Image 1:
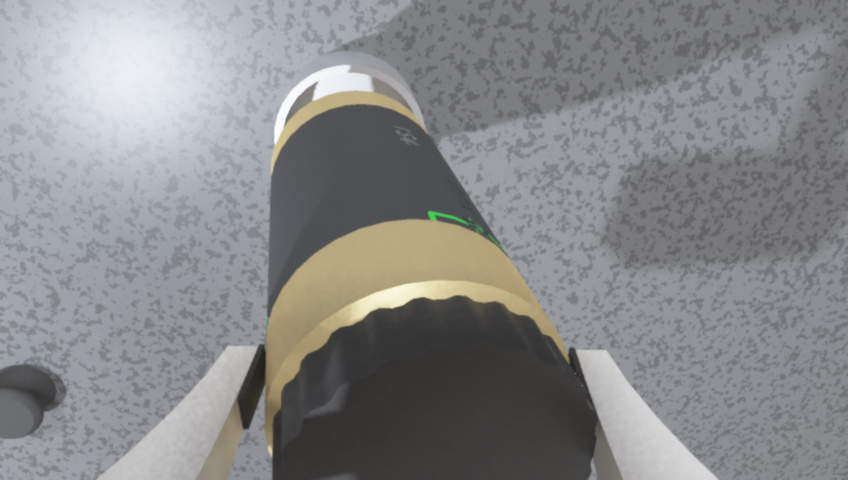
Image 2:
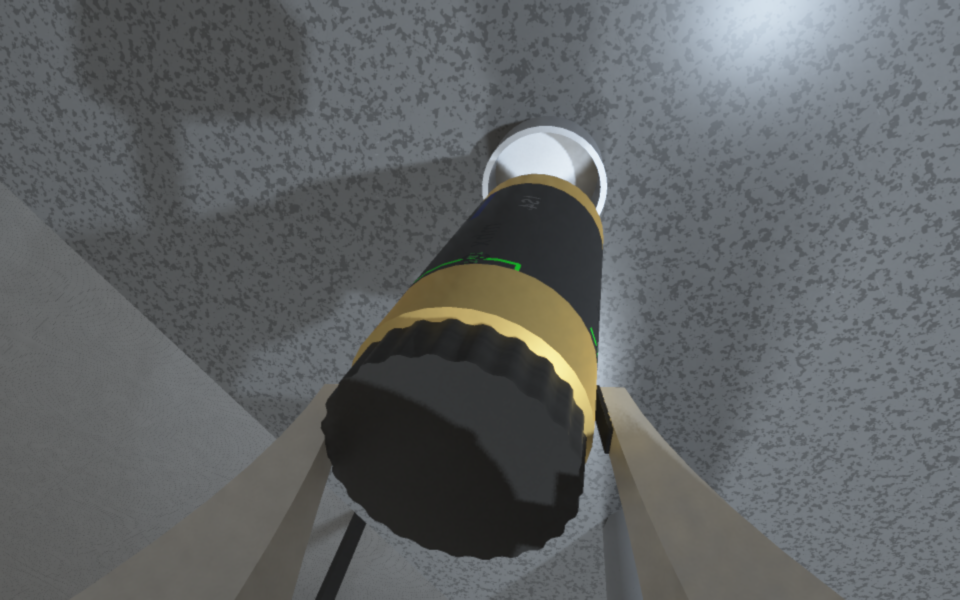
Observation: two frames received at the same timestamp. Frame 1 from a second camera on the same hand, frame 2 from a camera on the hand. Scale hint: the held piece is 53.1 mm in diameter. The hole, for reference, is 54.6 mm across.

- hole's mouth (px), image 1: [351, 141]
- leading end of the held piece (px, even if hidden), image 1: [354, 169]
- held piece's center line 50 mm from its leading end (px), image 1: [374, 240]
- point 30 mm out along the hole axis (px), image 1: [354, 168]
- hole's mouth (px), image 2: [543, 190]
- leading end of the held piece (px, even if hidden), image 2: [536, 237]
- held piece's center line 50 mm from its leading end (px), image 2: [515, 290]
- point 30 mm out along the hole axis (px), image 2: [539, 210]
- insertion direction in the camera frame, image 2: [0.16, -0.48, 0.86]
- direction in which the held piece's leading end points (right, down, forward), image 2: [0.24, -0.45, 0.86]
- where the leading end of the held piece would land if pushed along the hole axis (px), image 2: [542, 202]
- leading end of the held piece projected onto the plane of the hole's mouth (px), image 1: [350, 127]

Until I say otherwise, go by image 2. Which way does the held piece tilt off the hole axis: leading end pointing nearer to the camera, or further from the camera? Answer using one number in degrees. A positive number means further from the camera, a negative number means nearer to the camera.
+1

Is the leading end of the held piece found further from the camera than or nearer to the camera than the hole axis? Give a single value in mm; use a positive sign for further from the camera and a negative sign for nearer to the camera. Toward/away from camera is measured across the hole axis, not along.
+6

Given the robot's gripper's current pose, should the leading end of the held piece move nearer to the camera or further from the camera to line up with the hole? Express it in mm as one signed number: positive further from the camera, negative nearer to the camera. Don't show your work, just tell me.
-6

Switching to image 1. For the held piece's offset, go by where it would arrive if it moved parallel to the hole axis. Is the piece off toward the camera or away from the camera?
toward the camera

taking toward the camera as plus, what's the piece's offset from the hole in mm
+6 mm
